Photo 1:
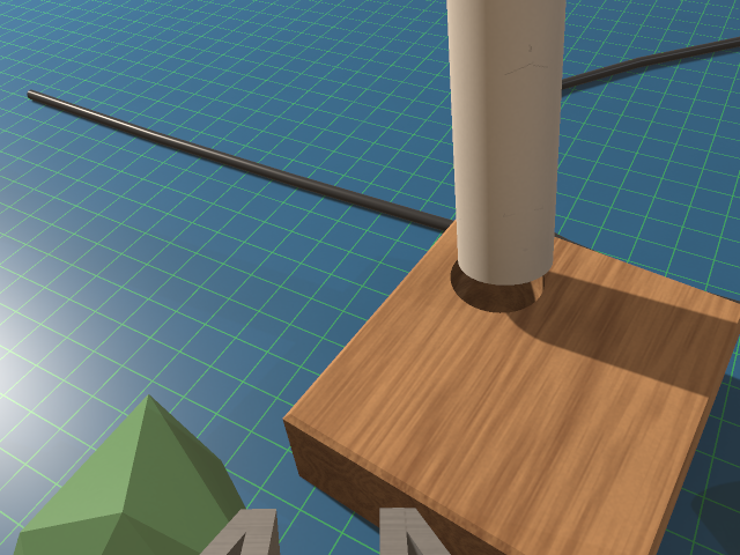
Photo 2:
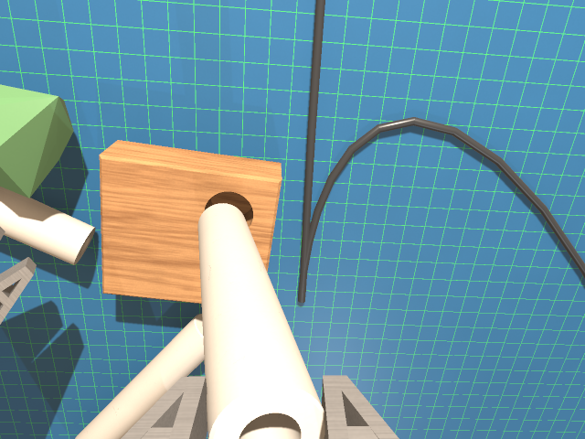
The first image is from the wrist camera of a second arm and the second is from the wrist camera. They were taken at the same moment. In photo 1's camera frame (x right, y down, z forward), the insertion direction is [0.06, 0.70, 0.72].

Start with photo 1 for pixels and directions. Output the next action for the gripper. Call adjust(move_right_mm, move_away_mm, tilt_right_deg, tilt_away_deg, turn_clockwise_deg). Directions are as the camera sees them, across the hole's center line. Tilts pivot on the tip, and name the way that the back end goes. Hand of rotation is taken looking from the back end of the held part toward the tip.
adjust(-1.3, 2.6, 6, -12, 0)
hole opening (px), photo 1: [497, 277]
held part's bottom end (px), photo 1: [504, 259]
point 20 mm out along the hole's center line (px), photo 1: [504, 215]
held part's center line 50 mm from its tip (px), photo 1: [505, 34]
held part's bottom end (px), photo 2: [222, 226]
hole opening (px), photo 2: [228, 214]
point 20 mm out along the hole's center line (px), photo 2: [224, 233]
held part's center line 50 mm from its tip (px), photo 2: [232, 269]
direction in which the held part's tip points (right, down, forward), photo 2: [-0.22, -0.28, 0.94]
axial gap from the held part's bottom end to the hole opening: 9 mm
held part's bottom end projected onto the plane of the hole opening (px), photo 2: [224, 218]
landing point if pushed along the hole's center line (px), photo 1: [501, 286]

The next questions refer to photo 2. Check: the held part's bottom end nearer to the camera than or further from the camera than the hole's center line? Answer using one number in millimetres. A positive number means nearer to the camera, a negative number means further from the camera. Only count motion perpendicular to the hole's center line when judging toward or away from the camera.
-2

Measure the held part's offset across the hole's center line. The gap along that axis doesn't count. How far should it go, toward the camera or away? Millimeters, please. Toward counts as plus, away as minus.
+2 mm

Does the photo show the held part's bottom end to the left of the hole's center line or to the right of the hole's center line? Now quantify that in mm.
left, 2 mm

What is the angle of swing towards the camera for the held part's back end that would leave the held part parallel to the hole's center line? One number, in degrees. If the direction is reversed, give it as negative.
-11

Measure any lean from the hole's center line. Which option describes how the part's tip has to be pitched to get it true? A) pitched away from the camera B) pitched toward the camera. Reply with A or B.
B
